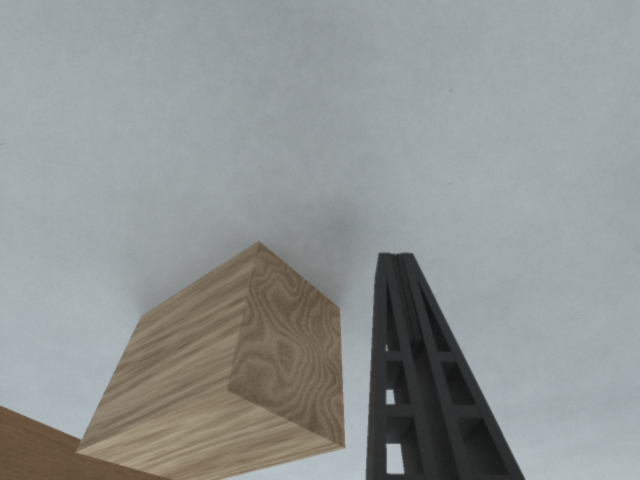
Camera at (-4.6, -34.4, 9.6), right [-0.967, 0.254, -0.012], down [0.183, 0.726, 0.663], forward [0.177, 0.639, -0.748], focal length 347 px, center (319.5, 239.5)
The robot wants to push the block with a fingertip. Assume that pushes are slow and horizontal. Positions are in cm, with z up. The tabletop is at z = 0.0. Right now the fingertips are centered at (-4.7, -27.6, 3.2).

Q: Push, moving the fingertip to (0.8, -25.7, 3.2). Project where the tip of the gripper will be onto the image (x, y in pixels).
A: (229, 334)

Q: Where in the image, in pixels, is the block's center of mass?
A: (225, 370)

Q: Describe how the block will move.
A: It slides, and turns counterclockwise by about 15° (seen from above).
